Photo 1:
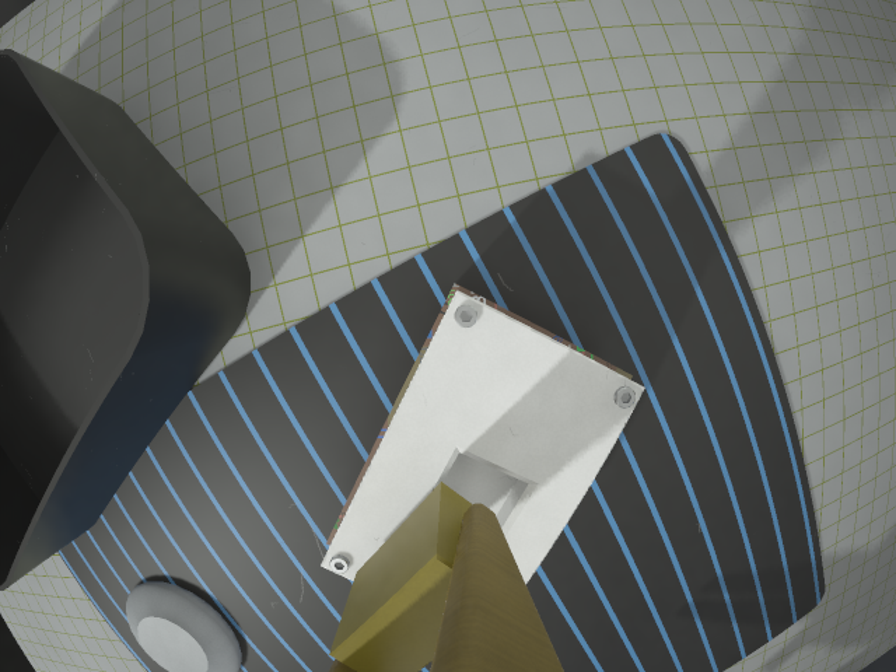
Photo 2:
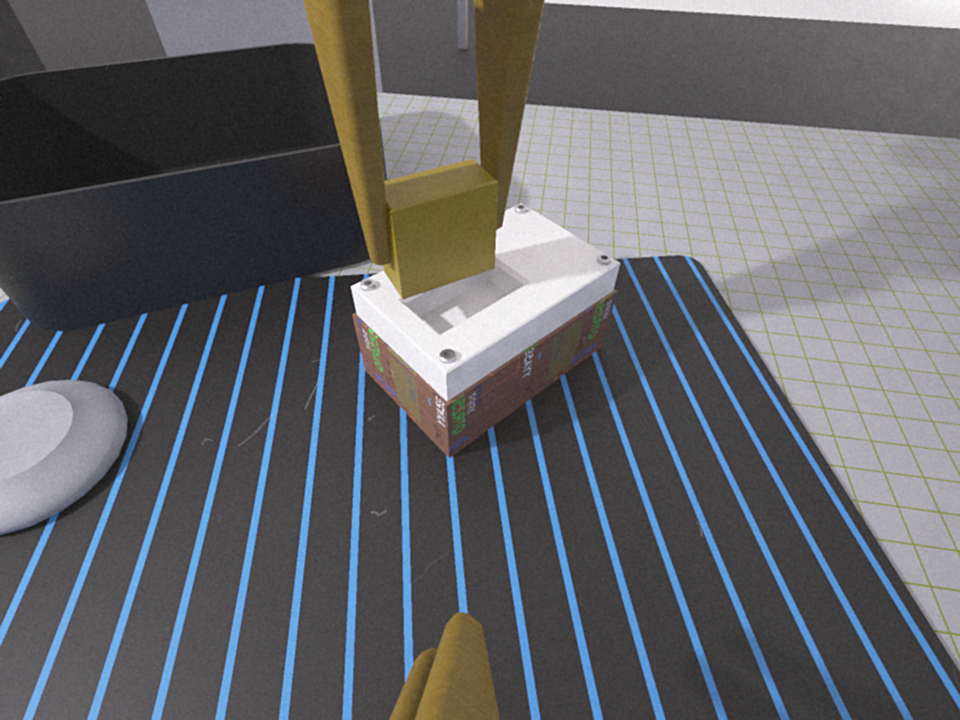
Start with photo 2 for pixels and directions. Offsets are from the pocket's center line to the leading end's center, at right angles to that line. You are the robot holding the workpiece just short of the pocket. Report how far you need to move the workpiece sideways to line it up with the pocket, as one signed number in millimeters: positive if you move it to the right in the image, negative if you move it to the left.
+11.0 mm
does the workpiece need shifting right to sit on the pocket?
yes
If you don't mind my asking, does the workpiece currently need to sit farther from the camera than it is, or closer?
closer
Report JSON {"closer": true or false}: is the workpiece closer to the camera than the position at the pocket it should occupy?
{"closer": false}
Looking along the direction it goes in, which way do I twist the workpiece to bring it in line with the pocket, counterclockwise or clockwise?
Twist it 13° counterclockwise.
